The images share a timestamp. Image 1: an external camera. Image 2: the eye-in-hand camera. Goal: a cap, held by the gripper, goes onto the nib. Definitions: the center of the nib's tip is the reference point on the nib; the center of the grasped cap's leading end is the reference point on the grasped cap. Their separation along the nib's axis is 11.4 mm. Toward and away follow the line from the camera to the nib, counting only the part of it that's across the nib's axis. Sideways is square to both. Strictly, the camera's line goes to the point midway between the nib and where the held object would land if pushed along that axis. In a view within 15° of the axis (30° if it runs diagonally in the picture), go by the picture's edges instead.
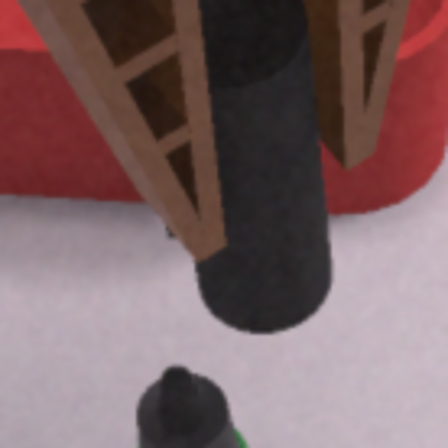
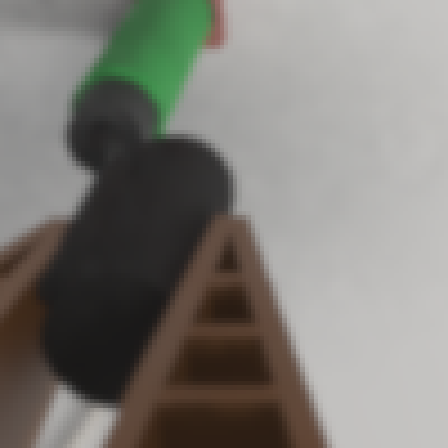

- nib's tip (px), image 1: [176, 378]
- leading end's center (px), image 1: [265, 277]
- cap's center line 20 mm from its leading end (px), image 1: [252, 181]
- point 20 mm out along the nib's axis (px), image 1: [160, 288]
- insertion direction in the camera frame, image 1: [0.11, 0.42, 0.90]
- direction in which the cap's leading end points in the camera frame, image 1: [0.11, 0.42, 0.90]
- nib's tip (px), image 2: [94, 157]
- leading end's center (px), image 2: [177, 189]
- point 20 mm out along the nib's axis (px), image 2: [67, 205]
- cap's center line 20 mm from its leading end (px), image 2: [155, 243]
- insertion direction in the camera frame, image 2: [-0.01, -0.36, 0.93]
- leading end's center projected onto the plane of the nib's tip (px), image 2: [187, 162]
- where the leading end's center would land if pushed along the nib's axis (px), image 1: [271, 328]
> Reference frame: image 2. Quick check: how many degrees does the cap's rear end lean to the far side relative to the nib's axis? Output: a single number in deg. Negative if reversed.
0
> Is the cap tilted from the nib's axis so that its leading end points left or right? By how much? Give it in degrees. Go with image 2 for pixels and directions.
0 deg
